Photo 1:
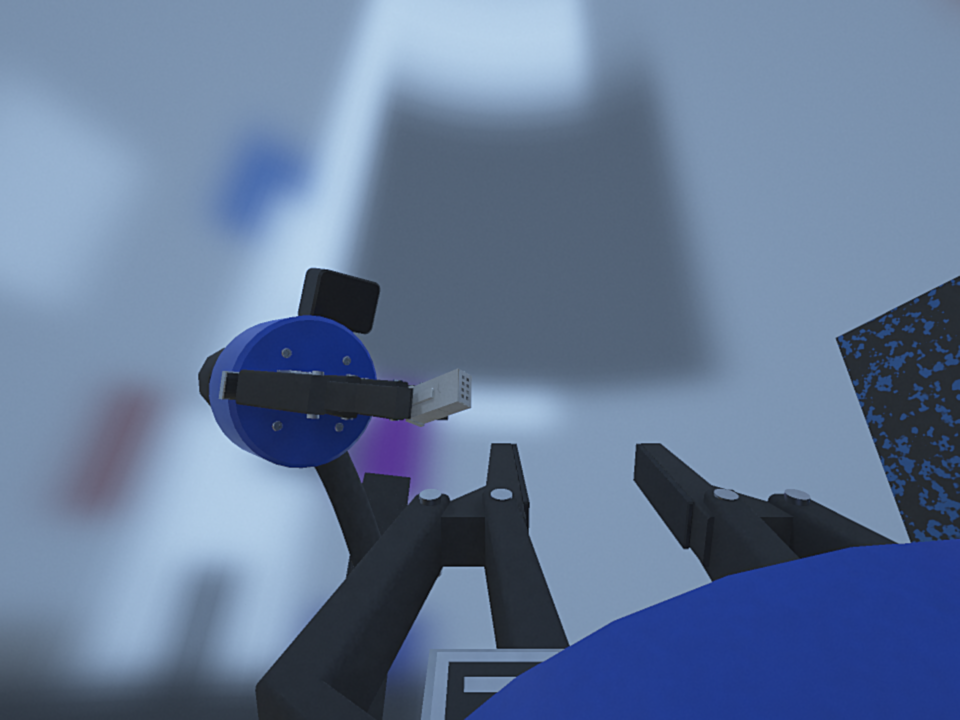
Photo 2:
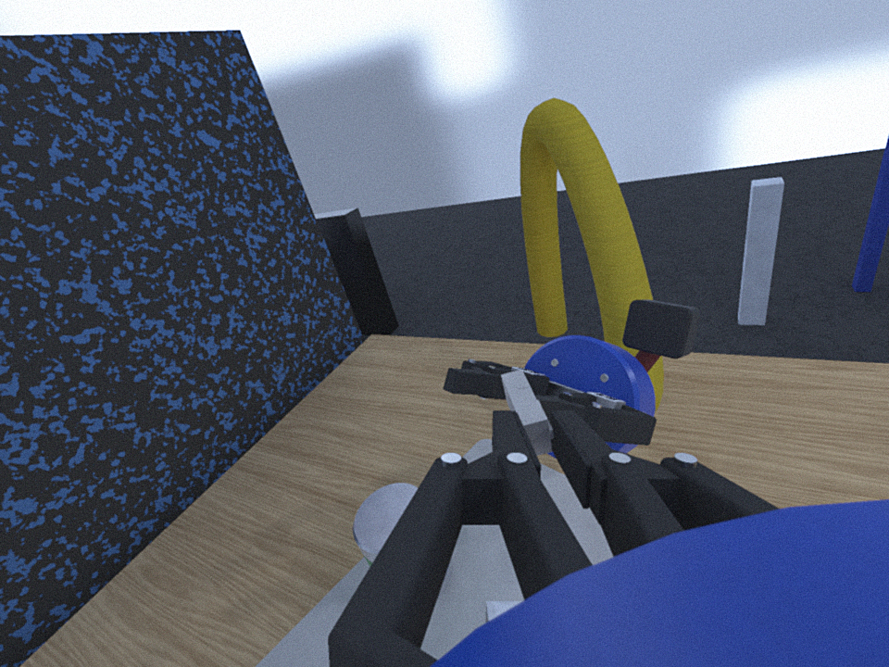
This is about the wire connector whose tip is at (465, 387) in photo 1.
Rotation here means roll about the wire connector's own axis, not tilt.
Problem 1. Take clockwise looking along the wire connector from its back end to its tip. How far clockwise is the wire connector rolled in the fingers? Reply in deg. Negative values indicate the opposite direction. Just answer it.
-14
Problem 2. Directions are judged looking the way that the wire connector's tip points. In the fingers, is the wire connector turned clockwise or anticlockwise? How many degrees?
anticlockwise, 14 deg
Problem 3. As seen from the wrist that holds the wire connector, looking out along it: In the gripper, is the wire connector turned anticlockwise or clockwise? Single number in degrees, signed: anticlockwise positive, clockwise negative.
14
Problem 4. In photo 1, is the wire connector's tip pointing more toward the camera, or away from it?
toward
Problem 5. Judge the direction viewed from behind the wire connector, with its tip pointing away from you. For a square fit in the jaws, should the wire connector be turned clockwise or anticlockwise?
clockwise
